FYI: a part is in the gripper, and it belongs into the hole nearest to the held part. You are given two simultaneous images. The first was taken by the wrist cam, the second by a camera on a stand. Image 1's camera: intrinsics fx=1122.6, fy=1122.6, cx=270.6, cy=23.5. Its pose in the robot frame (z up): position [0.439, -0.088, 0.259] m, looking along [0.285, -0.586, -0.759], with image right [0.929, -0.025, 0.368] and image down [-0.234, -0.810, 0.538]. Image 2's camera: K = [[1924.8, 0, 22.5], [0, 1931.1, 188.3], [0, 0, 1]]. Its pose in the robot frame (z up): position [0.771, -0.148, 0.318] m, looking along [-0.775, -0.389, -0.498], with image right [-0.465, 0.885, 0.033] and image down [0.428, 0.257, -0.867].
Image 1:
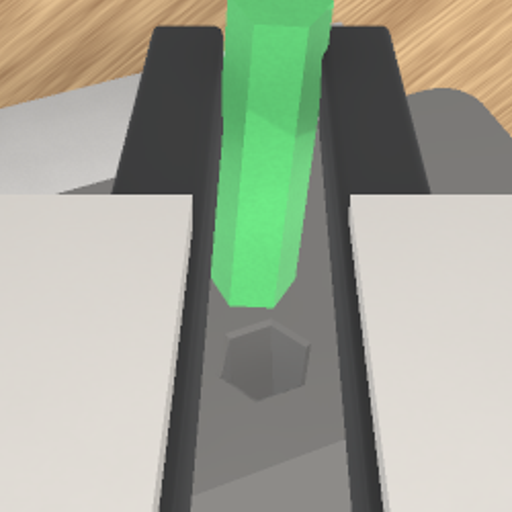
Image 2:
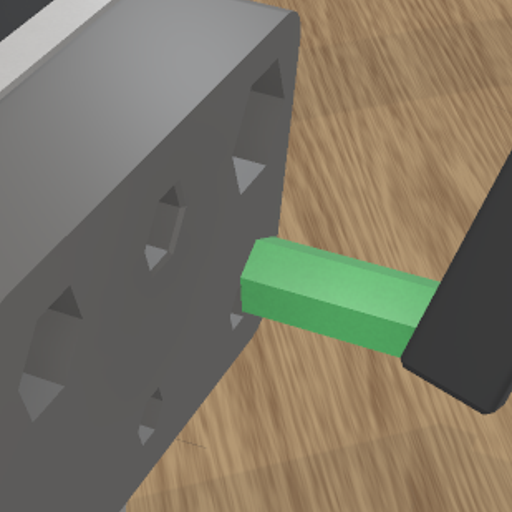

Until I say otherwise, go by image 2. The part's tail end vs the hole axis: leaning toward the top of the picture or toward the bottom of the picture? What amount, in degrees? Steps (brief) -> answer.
Tip at [257, 273]
30 mm back along its center line: [411, 317]
If it were straight, that would be at [414, 319]
The difference has a component of 1.7 px toward the top of the picture
At about 5.66 px/mm, that's 1.7 / 5.66 = 0.3 mm
Its tail end leans asin(0.3 / 30) = 1° that way, so its tip points toward the bottom of the picture
Answer: Up, 1°
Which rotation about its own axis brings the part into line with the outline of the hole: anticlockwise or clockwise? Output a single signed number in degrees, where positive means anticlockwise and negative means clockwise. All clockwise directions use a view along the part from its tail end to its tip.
22
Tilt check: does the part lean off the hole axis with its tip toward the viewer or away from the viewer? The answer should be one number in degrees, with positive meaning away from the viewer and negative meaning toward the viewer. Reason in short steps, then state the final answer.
If it were straight, the part would be seen about 74° from end-on
It's seen about 68° from end-on
Its tail end leans 74 - 68 = 6° toward the viewer, so its tip points away from the viewer
Answer: 6
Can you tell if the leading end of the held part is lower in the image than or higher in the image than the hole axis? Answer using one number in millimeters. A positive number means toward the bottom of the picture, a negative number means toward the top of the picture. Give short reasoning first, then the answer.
Tip at [257, 273], hole at [165, 228]
Gap along the axis ≈ 18.7 mm
Pushed straight in, it lands at [164, 246]
Its miss has a component of 17.0 px toward the bottom of the picture
Scale that way ≈ 5.35 px/mm
Offset = 17.0 / 5.35 = 3.2 mm
Answer: 3.2
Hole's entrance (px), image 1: [264, 358]
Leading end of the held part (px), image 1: [252, 276]
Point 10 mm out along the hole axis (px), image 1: [262, 323]
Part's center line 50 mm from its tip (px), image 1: [274, 63]
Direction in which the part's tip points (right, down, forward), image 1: [-0.08, 0.79, 0.61]
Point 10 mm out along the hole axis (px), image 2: [215, 243]
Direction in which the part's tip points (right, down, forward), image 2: [-0.84, -0.23, 0.49]
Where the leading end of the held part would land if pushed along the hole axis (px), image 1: [255, 343]
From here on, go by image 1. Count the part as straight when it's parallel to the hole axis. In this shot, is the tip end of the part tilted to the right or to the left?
It's tilted to the left.
